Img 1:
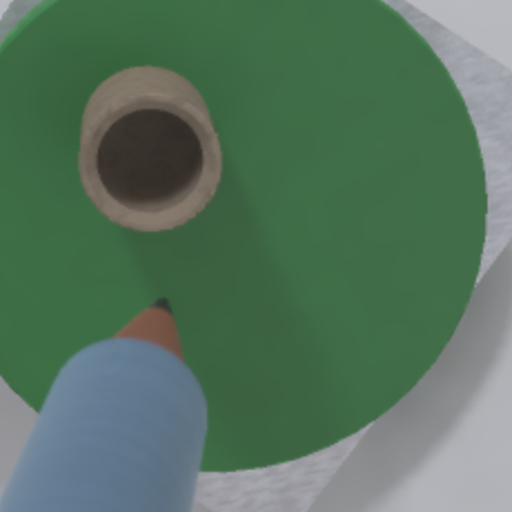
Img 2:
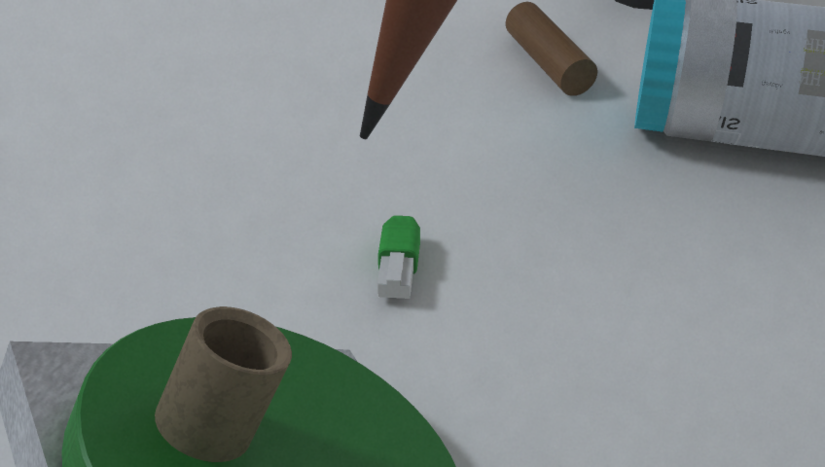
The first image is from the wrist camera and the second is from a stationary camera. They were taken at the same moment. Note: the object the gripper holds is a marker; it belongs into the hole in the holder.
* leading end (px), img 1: (162, 303)
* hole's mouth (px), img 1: (150, 163)
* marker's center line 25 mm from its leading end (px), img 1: (143, 365)
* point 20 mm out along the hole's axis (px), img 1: (153, 190)
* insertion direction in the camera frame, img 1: [0.05, -0.21, 0.98]
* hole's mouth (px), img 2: (243, 338)
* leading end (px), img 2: (363, 137)
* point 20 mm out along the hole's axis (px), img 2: (273, 273)
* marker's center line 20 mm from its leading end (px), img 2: (395, 57)
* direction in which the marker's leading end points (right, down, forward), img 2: [-0.36, 0.77, 0.52]
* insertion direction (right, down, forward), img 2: [-0.42, 0.81, 0.41]
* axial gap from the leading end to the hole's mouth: 61.5 mm
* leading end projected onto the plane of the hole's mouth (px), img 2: (262, 351)
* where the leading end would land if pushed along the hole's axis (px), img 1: (150, 194)
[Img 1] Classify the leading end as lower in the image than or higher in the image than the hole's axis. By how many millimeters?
5.8 mm lower
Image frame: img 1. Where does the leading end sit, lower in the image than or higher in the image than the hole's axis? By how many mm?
5.8 mm lower
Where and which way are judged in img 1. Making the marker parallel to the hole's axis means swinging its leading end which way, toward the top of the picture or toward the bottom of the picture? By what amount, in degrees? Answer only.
0.2° up
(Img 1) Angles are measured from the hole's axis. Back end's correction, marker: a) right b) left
a
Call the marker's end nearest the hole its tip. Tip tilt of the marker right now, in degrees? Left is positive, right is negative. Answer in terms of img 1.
-7.8°
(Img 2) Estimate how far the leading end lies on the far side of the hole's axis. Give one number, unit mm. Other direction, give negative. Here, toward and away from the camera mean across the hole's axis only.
-2.0
